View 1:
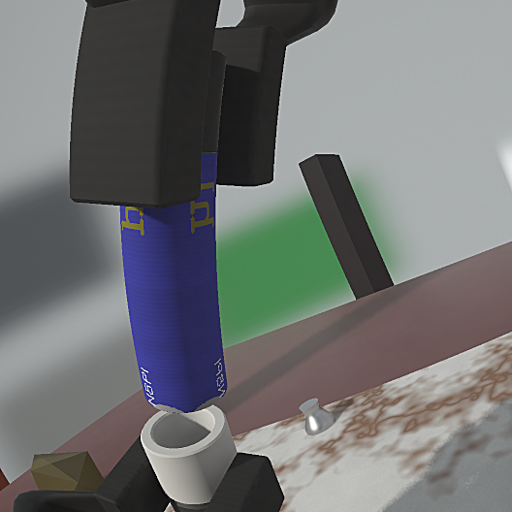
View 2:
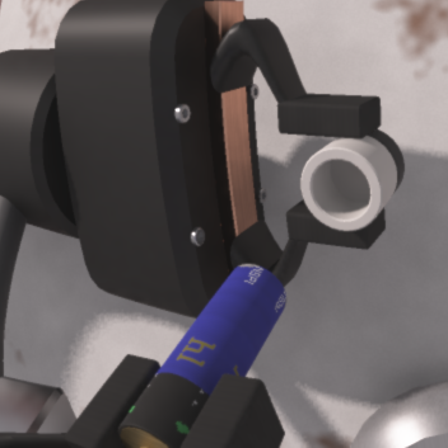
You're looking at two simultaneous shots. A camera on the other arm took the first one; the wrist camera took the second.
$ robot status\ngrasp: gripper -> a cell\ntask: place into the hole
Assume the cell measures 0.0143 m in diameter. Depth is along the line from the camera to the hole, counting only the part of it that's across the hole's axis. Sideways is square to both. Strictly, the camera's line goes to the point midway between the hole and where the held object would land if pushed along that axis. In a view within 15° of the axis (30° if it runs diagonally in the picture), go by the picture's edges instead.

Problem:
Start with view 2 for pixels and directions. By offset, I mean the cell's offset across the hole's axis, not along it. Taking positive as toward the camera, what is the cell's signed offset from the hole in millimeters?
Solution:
-22.8 mm

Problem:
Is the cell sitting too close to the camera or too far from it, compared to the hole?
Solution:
Too far

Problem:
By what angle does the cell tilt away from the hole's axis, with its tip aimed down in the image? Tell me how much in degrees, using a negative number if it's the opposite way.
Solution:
-5.8

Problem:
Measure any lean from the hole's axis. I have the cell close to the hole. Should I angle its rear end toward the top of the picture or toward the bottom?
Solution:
Top
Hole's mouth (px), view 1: [182, 426]
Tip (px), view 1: [185, 389]
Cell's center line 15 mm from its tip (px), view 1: [173, 301]
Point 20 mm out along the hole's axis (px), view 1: [156, 345]
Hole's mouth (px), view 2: [340, 190]
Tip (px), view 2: [258, 289]
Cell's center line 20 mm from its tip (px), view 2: [221, 345]
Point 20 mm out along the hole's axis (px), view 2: [308, 221]
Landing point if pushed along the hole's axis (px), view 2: [294, 252]
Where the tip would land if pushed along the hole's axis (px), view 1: [220, 484]
